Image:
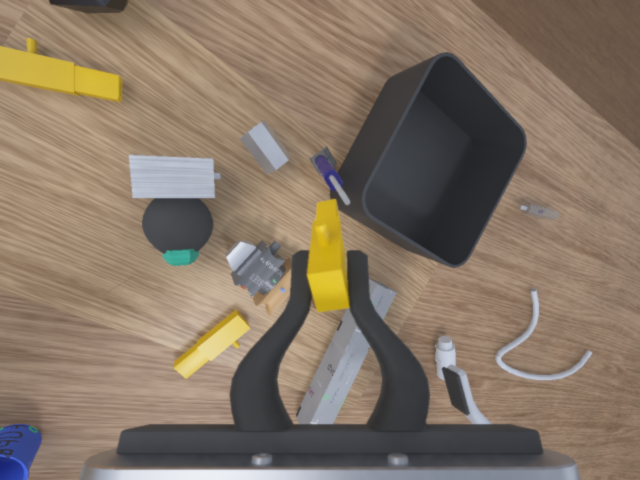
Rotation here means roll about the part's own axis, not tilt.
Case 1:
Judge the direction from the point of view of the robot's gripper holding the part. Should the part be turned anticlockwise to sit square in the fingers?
no

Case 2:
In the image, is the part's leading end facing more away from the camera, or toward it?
away

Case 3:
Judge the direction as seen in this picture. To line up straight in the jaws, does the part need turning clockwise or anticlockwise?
clockwise

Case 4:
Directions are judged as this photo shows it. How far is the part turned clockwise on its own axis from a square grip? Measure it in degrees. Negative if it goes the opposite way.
-11

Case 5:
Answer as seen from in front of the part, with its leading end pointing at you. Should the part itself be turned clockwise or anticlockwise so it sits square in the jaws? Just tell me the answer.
anticlockwise
